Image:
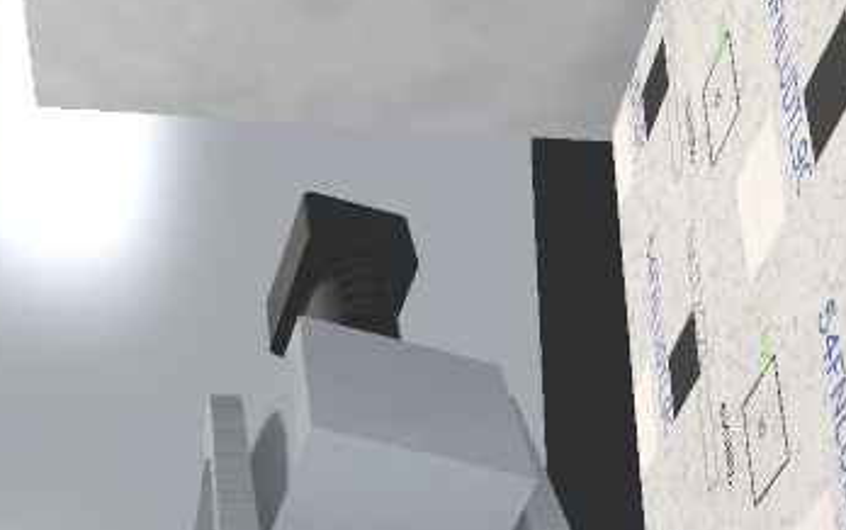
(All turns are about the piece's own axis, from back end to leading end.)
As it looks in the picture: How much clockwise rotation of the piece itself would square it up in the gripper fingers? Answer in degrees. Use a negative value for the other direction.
-13
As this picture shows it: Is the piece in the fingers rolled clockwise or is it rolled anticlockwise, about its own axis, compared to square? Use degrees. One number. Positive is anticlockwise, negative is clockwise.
-13
